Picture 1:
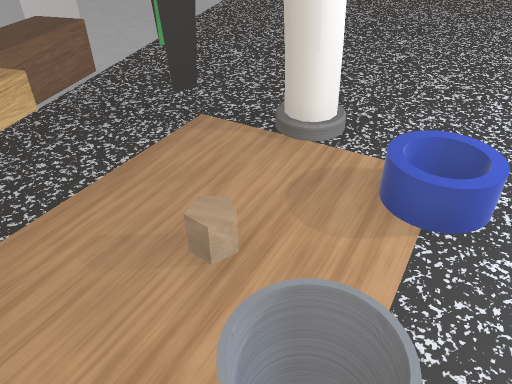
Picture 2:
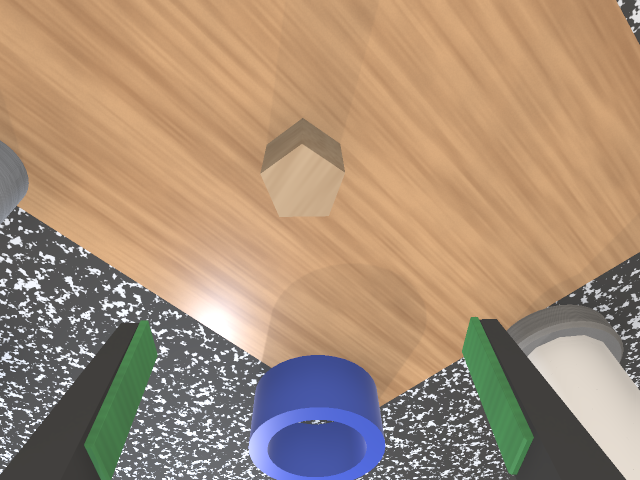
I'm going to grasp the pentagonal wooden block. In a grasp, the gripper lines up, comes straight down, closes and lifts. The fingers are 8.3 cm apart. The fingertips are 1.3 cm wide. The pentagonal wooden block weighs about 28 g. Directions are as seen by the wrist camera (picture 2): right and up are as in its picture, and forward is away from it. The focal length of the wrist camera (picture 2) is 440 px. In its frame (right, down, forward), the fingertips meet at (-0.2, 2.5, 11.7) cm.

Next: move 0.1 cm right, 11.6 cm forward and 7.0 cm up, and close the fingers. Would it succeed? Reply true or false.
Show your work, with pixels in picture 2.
Open fingertips: (238, 156) and (395, 156)
Their height above the table: 2.3 cm
Way in: clear.
The fingers overlap it by 1.7 cm from their tips.
Width at the pads: 4.1 cm
Once gripped, the pads press on it head-on.
Weight: about 28 g
Center of mass: (303, 169), 0.9 cm horizontally from the middle of where it's gripped
The pads can hold that.
Answer: true
